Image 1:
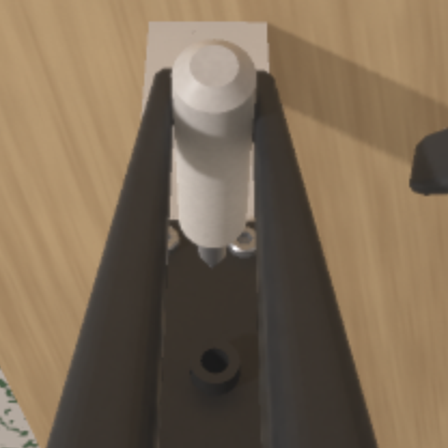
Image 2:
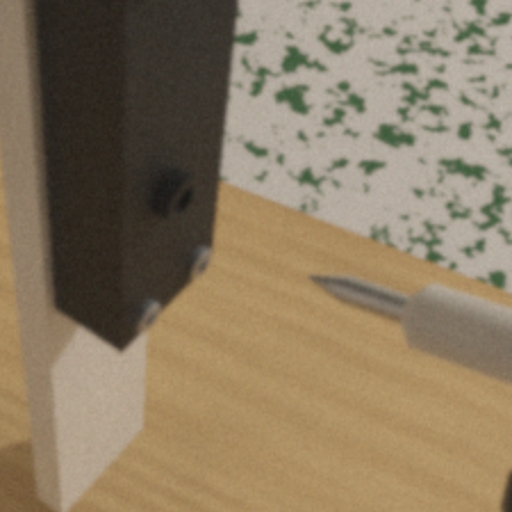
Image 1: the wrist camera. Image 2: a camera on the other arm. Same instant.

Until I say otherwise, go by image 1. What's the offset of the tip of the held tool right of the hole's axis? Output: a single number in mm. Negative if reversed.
-0.5
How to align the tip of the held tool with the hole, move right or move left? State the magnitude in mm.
Right, 0.5 mm
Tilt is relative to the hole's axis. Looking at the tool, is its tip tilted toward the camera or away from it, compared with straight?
away
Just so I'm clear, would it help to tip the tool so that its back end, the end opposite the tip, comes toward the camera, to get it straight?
No
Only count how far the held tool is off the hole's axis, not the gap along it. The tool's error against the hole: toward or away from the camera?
Away
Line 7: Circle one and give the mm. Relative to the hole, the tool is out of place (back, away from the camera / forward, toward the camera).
Back, away from the camera, 1.1 mm
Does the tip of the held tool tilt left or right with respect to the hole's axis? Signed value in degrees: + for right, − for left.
-0.1
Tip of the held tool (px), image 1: [212, 265]
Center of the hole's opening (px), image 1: [214, 360]
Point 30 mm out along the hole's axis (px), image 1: [215, 237]
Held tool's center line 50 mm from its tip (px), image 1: [213, 101]
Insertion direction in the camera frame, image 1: [0.02, 0.82, 0.58]
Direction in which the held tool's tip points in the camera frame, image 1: [0.02, 0.61, 0.79]
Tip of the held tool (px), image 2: [309, 276]
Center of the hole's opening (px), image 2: [184, 200]
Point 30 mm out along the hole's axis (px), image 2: [354, 301]
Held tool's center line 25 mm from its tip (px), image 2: [468, 332]
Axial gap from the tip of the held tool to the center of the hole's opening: 22.3 mm
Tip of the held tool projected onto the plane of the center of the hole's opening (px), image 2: [186, 203]
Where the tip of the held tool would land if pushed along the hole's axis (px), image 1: [212, 354]
